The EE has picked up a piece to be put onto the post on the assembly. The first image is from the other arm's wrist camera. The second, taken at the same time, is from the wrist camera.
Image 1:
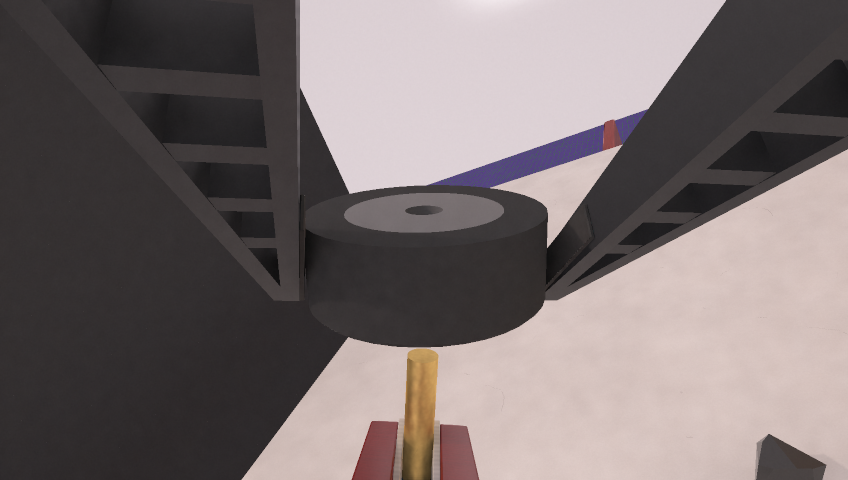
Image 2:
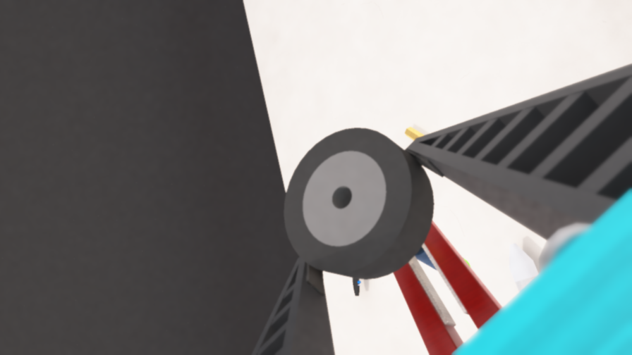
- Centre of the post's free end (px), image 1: (422, 355)
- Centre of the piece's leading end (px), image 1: (426, 295)
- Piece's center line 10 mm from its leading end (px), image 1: (425, 243)
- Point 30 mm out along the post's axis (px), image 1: (431, 200)
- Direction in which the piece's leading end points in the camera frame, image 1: [0.03, 0.96, 0.29]
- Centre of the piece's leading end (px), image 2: (369, 210)
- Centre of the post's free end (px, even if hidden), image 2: (385, 221)
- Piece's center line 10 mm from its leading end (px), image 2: (352, 202)
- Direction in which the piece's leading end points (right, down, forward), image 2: [0.58, 0.28, 0.76]
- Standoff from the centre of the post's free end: 12.2 mm
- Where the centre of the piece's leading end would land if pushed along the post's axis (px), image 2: (385, 221)
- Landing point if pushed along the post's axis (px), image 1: (423, 355)
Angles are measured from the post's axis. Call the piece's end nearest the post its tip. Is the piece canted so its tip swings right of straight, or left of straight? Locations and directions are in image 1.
Right
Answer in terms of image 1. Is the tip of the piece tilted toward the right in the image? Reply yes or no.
yes
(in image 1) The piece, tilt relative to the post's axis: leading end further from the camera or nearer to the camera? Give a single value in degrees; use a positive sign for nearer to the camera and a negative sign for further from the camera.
-1
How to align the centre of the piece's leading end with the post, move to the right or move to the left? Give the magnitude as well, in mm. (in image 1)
0.1 mm left
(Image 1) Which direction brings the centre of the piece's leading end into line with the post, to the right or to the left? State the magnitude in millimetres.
0.1 mm left
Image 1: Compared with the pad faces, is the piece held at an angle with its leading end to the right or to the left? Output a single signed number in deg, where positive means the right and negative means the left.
6
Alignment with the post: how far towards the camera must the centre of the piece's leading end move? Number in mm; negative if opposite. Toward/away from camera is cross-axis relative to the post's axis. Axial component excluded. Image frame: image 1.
0.0
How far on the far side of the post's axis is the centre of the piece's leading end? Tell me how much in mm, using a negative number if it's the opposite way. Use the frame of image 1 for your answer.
0.0
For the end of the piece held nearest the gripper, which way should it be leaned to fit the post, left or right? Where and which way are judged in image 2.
right
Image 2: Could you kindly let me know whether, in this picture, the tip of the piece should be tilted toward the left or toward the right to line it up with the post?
The tip should be tilted toward the left.
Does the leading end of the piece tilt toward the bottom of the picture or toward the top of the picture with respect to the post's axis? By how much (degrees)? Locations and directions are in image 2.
3 deg up
